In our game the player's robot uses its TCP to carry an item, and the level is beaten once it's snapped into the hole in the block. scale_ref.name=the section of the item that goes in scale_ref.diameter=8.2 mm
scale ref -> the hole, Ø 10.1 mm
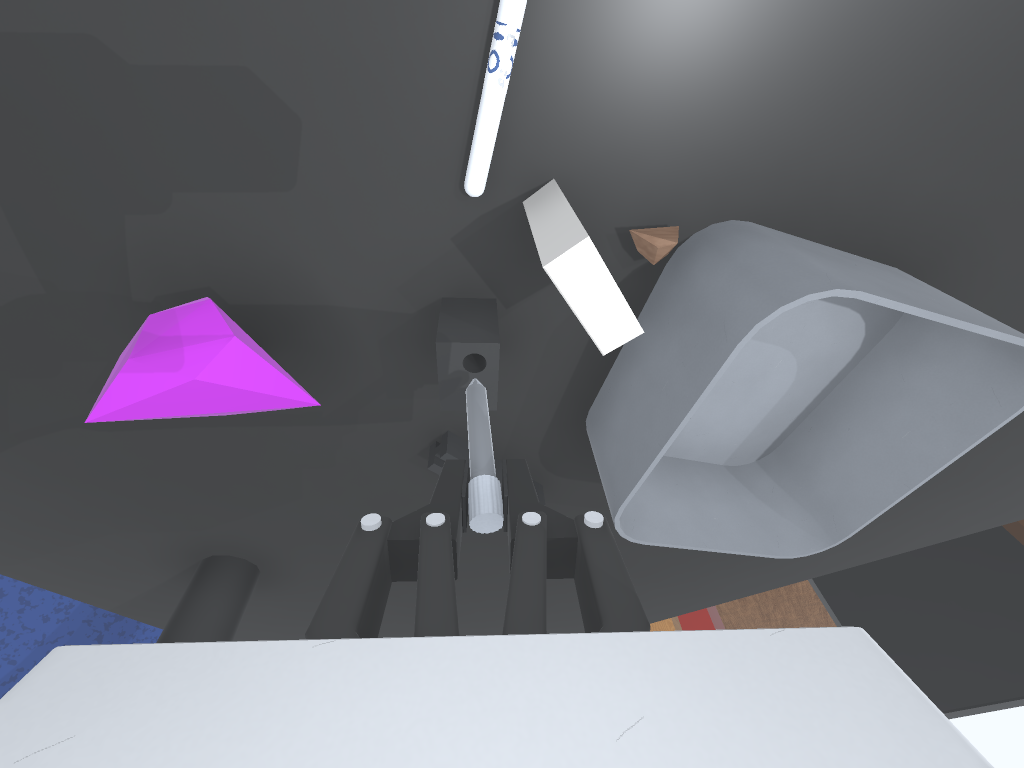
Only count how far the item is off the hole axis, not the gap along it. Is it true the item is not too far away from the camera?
No
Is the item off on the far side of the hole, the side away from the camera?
Yes
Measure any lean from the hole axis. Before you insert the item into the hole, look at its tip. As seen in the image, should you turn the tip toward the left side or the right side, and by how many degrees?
The right side, 3 degrees
